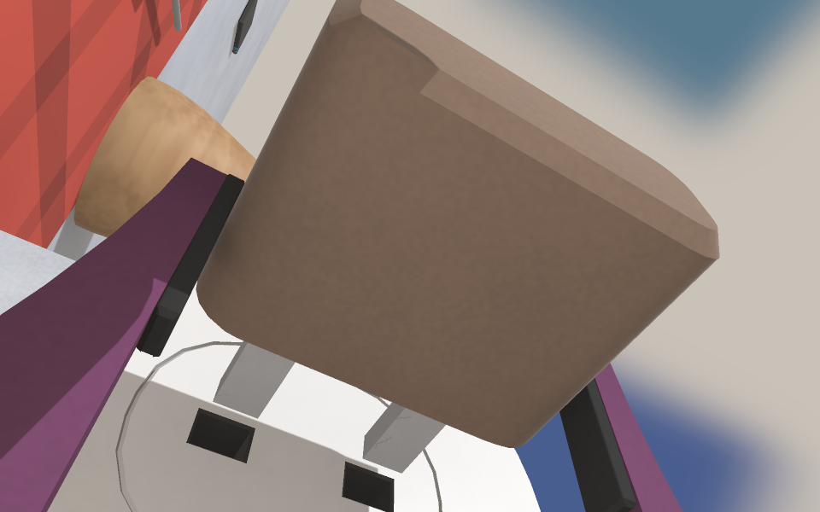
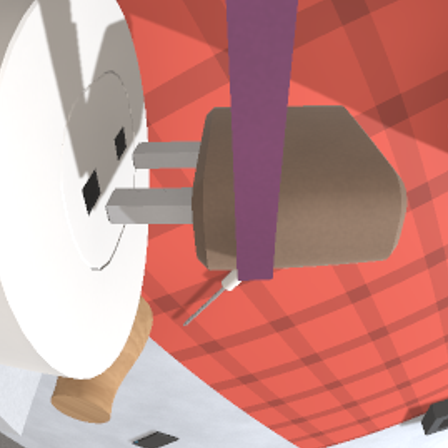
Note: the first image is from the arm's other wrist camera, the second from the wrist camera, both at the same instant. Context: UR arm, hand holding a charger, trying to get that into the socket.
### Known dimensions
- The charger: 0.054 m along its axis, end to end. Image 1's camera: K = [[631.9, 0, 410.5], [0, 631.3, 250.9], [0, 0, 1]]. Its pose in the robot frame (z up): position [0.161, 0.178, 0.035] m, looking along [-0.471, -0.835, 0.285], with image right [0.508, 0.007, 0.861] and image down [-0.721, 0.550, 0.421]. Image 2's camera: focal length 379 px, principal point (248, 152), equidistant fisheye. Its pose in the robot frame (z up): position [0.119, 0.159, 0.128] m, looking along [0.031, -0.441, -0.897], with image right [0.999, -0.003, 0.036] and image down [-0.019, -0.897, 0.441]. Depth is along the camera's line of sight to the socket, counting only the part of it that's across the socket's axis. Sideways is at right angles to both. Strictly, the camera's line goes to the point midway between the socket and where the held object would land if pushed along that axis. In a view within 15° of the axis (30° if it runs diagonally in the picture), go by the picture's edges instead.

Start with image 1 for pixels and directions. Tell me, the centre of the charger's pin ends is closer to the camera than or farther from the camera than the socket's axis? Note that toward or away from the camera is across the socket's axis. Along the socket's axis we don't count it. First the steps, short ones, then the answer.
Image 1: tip at (311, 429), socket at (298, 462)
Image 2: tip at (124, 177), socket at (107, 164)
Let g be the gap along the axis, d the offset away from image 1's camera, and s the offset to the right in image 1
s ≈ -1.2 mm
In image 1 it looks 4.4 mm out along the axis: 0.66 g + 0.75 d + 0.01 s = 4.4
In image 2 it looks 3.6 mm out along the axis: 0.94 g + 0.03 d - 0.33 s = 3.6
Solving: g = 3.3 mm, d = 3.0 mm
Final answer: Farther
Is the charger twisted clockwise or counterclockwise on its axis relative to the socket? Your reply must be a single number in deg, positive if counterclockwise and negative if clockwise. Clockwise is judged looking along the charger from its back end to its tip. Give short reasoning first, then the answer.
Across its tip, its midline runs from (215, 392) to (400, 463)
Matched to the socket, that would run from (215, 393) to (400, 462)
So it's rolled about 1° clockwise
Final answer: -1
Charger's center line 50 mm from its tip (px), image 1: (526, 141)
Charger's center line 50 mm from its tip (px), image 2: (352, 172)
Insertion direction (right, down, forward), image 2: [-1.00, 0.02, -0.03]
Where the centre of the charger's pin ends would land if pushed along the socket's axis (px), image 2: (110, 177)
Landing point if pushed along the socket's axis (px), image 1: (301, 443)
